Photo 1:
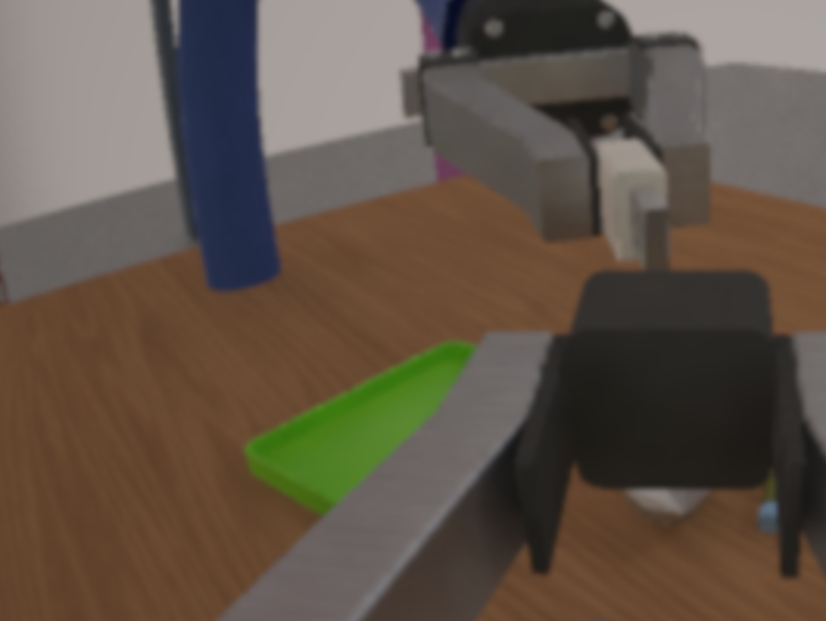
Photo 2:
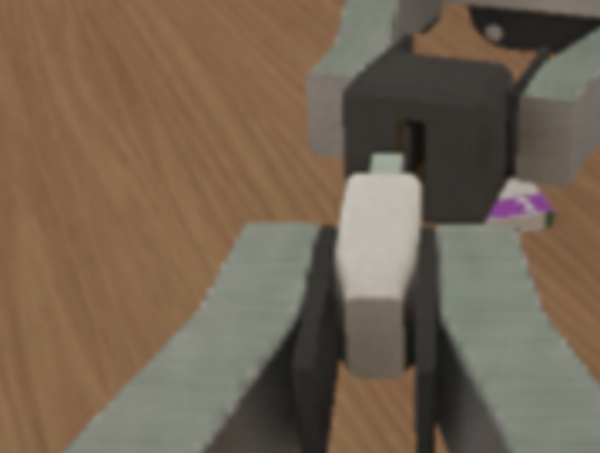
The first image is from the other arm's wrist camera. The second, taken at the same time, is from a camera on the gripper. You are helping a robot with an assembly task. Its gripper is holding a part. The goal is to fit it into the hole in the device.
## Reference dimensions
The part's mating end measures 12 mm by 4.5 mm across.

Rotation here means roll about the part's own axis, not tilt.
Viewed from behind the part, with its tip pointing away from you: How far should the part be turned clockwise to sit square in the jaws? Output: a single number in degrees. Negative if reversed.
0
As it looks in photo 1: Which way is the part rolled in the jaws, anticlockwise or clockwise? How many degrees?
0 degrees
